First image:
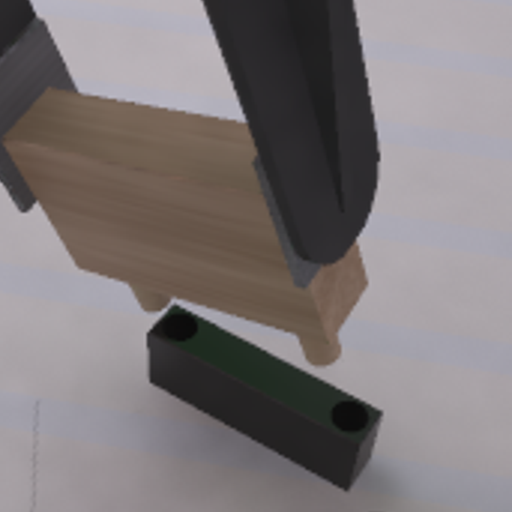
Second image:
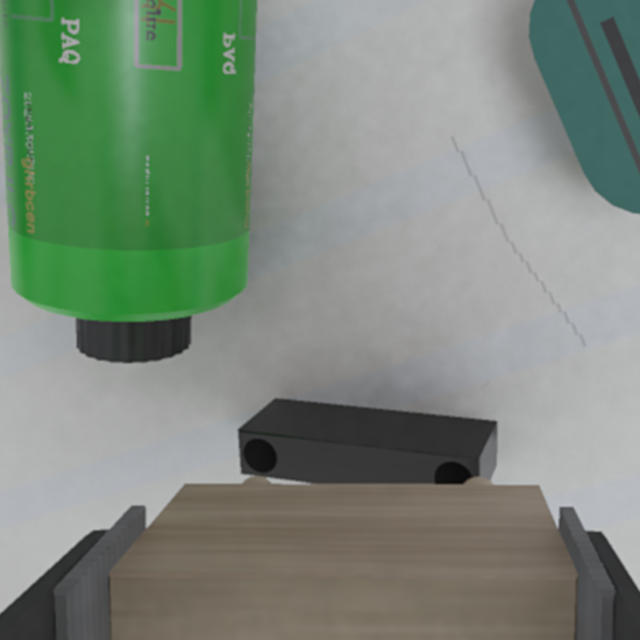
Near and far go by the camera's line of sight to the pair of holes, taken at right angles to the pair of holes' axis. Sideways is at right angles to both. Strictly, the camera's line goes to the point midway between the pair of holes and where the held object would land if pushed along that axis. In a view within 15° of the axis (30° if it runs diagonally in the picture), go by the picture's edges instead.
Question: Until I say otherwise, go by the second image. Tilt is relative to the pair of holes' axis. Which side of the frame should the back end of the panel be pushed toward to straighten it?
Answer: Left
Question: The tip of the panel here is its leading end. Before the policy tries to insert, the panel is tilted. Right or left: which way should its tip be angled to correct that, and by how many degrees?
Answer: Right, 8.0 degrees
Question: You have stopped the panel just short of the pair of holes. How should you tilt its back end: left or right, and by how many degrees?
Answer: Left, 8.0°
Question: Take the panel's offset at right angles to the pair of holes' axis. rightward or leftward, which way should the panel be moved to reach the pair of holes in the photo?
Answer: leftward
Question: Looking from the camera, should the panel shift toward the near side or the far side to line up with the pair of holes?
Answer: Far side
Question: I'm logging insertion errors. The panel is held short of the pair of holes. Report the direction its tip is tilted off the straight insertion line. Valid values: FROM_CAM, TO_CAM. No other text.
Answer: FROM_CAM
